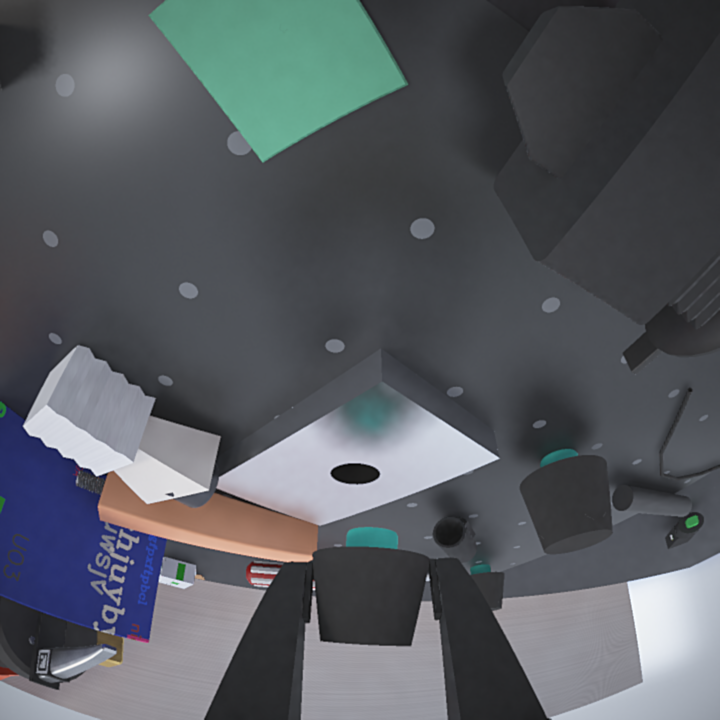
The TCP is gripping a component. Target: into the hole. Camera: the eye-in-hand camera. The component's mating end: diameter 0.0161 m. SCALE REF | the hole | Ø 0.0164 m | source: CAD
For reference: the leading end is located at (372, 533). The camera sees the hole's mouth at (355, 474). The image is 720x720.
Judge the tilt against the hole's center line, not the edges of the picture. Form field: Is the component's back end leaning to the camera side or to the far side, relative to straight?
The back end leans 3° to the far side.
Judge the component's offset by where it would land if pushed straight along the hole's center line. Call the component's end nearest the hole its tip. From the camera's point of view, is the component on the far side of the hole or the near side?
The far side
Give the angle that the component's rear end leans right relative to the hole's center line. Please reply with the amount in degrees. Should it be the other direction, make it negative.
-3
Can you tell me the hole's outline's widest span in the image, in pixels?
50
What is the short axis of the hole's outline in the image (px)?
22
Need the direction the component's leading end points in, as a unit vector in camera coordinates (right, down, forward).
[0.07, -0.77, 0.63]
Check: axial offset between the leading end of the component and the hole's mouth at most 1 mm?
no
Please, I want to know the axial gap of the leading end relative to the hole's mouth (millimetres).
18.8
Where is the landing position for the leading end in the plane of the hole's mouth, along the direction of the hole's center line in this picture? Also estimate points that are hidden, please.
(372, 481)
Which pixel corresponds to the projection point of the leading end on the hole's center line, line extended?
(354, 528)
